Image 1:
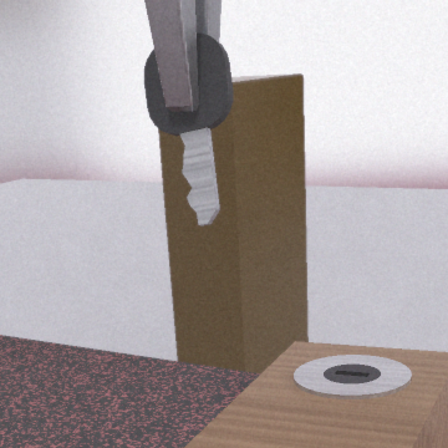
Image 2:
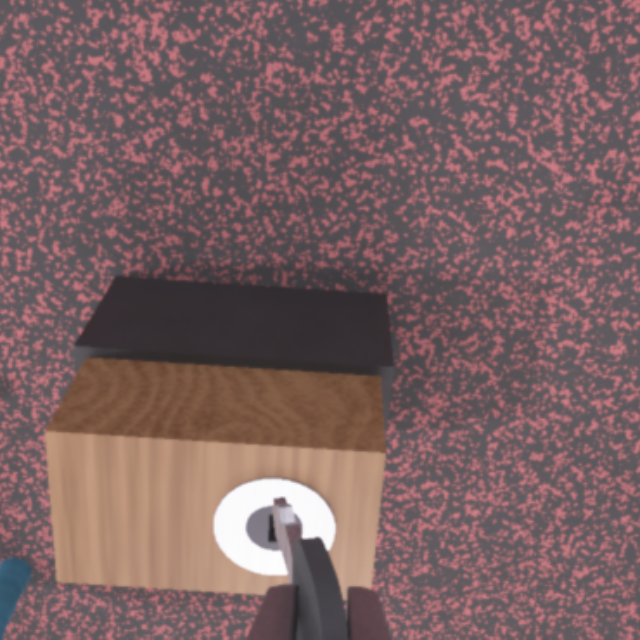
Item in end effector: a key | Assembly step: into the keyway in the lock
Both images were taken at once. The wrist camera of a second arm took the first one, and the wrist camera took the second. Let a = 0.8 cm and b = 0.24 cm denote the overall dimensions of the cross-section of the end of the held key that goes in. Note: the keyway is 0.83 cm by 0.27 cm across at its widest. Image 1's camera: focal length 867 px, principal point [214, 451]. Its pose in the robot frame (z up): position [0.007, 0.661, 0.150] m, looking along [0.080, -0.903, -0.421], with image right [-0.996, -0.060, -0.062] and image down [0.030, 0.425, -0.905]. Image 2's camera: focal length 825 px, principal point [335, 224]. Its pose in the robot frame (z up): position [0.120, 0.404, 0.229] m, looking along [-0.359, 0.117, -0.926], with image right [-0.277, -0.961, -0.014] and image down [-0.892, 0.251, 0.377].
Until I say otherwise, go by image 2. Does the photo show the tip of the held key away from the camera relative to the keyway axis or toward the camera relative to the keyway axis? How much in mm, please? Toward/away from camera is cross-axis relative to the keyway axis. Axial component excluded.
toward, 38 mm
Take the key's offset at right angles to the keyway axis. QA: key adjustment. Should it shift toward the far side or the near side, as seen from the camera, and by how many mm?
Far side, 38 mm
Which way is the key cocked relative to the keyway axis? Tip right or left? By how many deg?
left, 13°
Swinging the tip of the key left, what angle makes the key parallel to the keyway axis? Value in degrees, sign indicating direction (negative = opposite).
-13
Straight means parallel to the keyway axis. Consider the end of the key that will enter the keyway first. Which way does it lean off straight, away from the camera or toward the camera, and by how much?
Away from the camera, 11°
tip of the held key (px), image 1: [204, 224]
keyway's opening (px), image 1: [352, 373]
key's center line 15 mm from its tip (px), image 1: [197, 162]
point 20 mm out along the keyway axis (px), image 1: [352, 293]
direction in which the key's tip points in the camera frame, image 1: [0.12, 0.98, 0.14]
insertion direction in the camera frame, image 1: [0.06, 0.90, 0.42]
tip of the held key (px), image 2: [279, 502]
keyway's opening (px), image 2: [274, 528]
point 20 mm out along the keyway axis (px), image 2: [266, 595]
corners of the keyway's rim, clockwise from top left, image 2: [269, 514], [280, 514], [279, 542], [267, 541]
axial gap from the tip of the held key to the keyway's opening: 35 mm
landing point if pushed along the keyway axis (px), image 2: [291, 393]
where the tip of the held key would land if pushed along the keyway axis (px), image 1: [213, 359]
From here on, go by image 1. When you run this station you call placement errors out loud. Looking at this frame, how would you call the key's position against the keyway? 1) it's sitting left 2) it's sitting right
1
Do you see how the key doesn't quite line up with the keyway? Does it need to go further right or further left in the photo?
It needs to go further right.
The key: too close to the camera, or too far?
Too far
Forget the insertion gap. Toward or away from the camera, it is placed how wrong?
Too far away from the camera
